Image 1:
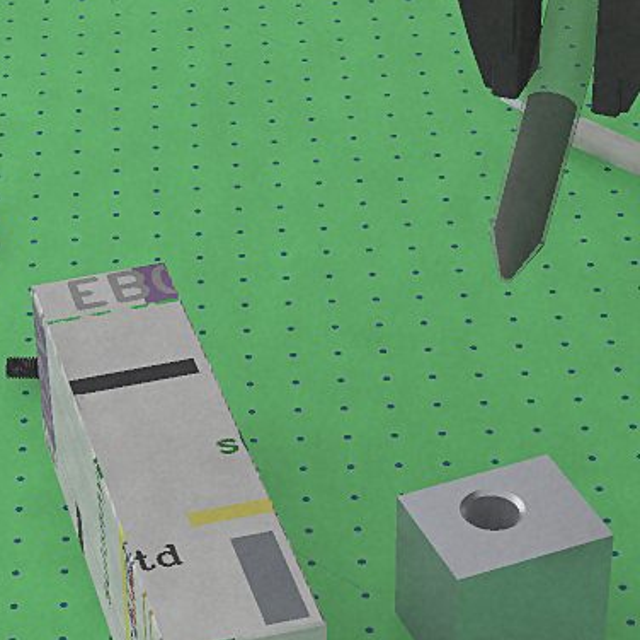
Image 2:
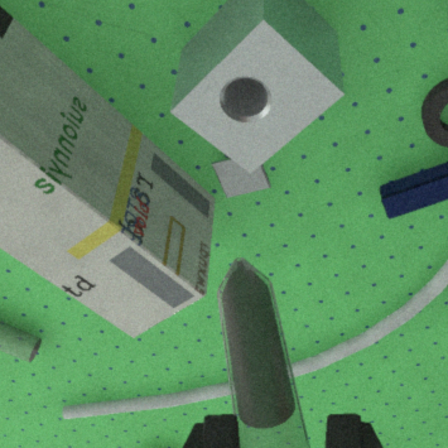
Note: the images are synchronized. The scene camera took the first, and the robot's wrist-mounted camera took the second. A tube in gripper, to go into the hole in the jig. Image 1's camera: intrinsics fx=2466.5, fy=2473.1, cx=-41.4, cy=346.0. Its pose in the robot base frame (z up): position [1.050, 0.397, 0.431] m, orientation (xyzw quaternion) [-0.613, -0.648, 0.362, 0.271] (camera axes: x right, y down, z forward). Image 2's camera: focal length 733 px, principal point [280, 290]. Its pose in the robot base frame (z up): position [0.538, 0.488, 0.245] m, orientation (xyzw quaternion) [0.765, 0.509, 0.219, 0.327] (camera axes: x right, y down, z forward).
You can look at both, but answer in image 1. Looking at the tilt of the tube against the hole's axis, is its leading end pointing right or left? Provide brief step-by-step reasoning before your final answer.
Leading end at [505, 279]
50 mm back along its center line: [563, 61]
If it were straight, that would be at [515, 64]
The difference has a component of 47.8 px right
At about 5.37 px/mm, that's 47.8 / 5.37 = 8.9 mm
Its rear end leans asin(8.9 / 50) = 10° that way, so its leading end points left
Answer: Left
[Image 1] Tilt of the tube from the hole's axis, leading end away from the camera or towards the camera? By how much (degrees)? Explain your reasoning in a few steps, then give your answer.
If it were straight, the tube would be seen about 55° from end-on
It's seen about 59° from end-on
Its rear end leans 59 - 55 = 4° away from the camera, so its leading end points towards the camera
Answer: Towards, 4°
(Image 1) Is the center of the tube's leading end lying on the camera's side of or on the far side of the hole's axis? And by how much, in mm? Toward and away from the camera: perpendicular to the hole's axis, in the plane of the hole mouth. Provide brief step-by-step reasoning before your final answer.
Image 1: leading end at [505, 279], hole at [492, 509]
Image 2: leading end at [239, 262], hole at [245, 100]
Let g be the gap along the axis, d the offset away from image 1's camera, and s the offset to the right in image 1
s ≈ 0.4 mm
In image 1 it looks 46.6 mm out along the axis: 0.76 g + 0.65 d = 46.6
In image 2 it looks 32.9 mm out along the axis: 0.53 g - 0.79 d - 0.31 s = 32.9
Solving: g = 61.7 mm, d = -0.4 mm
Answer: Camera's side, 0.4 mm
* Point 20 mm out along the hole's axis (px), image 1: [495, 437]
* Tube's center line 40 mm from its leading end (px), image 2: [266, 406]
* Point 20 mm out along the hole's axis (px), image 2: [243, 144]
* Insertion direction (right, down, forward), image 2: [0.00, -0.72, 0.69]
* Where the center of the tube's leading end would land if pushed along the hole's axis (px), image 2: [247, 101]
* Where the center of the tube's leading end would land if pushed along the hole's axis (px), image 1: [494, 511]
